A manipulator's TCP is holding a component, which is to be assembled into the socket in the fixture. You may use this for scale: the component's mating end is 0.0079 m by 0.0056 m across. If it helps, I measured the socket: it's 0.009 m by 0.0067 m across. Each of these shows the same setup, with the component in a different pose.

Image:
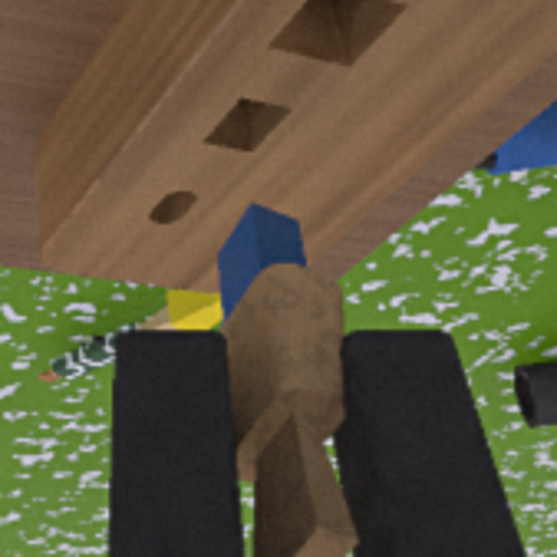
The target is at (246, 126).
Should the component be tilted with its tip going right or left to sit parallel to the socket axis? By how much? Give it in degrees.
2° left
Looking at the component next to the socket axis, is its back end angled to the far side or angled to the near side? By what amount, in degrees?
22° to the near side
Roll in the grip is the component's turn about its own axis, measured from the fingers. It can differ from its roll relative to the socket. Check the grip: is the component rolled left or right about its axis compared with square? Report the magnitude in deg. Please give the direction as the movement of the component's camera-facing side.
25° right
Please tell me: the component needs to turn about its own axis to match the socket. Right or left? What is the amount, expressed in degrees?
0°

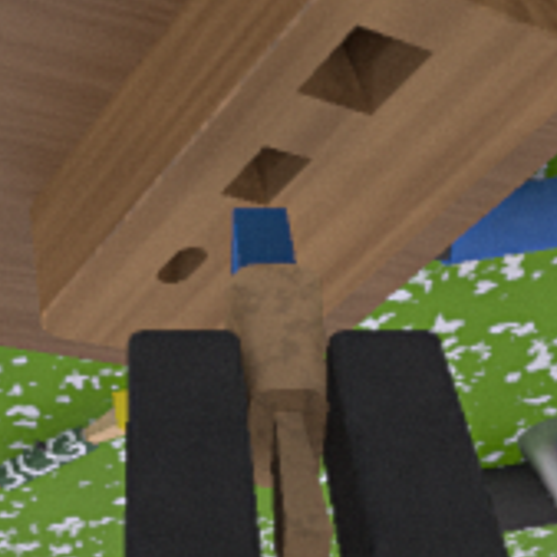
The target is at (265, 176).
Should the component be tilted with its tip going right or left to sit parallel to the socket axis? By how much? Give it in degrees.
5° left
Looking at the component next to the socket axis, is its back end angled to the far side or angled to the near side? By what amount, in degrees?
17° to the near side
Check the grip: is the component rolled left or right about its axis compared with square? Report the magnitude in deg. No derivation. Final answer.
0°
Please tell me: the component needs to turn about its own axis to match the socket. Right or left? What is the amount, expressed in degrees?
29° right

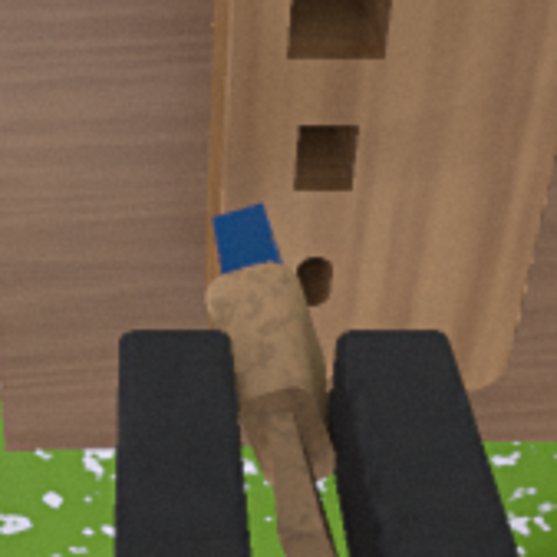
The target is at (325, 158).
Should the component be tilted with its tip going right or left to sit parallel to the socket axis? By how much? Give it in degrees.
2° right
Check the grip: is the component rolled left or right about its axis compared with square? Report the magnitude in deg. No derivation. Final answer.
18° left
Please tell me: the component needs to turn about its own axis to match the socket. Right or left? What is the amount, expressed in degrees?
18° right

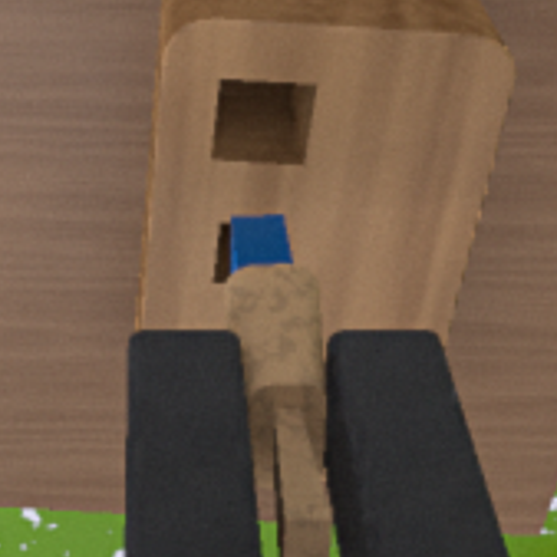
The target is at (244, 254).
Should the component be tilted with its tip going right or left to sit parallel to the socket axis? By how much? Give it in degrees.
1° right
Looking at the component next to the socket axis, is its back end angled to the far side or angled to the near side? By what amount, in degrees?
1° to the near side
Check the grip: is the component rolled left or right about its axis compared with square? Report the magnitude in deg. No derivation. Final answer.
2° left
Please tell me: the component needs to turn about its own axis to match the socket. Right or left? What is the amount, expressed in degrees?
6° right

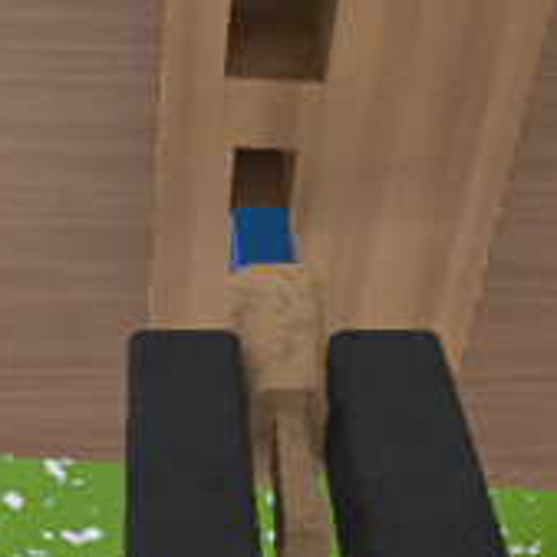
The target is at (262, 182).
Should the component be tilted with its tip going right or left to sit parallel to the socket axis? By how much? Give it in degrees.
2° right
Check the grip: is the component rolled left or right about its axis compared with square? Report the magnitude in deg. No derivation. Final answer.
0°
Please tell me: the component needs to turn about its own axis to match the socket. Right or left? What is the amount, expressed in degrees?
2° right

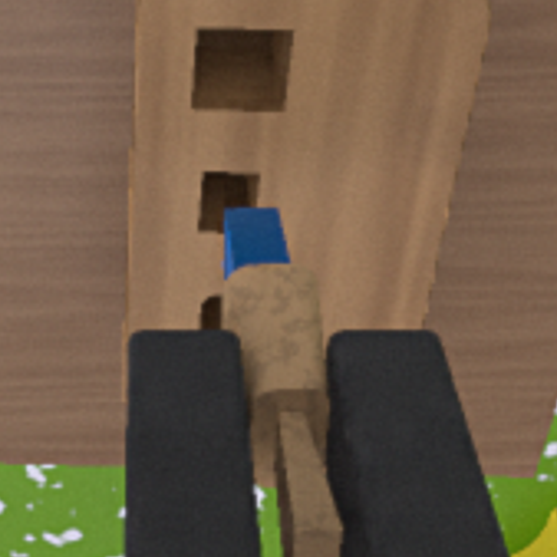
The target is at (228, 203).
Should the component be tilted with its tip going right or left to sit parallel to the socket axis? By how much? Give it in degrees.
2° right
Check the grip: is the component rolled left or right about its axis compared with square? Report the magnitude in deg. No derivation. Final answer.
1° left
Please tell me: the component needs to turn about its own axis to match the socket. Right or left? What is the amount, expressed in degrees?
3° right

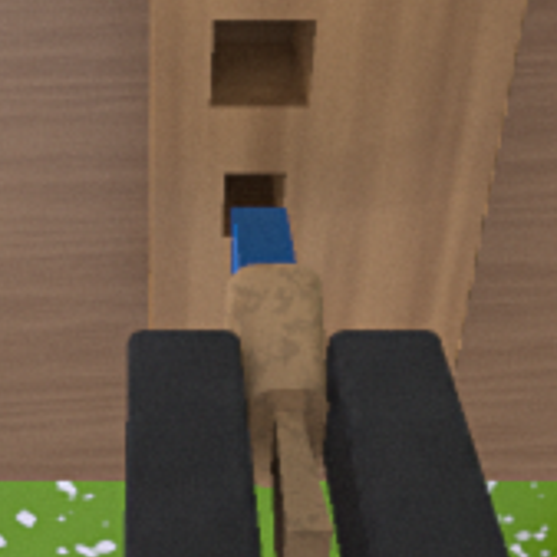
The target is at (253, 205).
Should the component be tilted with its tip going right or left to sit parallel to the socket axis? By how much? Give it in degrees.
0°
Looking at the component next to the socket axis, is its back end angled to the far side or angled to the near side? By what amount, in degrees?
0°
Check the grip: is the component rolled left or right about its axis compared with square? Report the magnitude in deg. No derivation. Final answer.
0°
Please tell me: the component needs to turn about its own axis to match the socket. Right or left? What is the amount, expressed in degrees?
0°

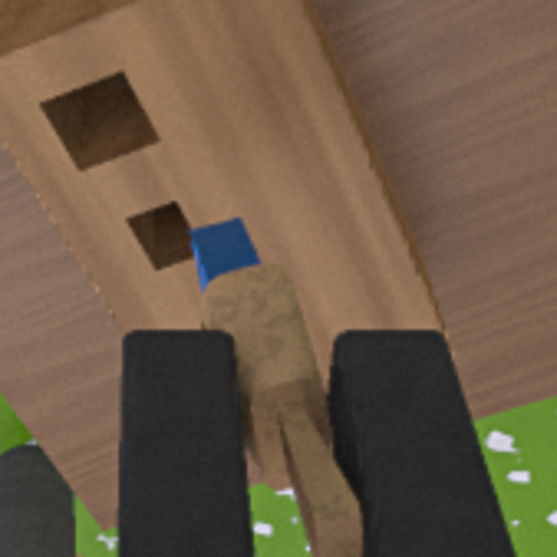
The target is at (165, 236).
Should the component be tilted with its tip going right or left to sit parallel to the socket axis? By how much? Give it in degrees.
10° right
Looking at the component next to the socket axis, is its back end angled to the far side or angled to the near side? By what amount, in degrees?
4° to the near side
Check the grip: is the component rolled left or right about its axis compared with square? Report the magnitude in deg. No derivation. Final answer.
10° left
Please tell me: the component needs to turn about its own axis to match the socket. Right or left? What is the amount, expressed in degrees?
15° left
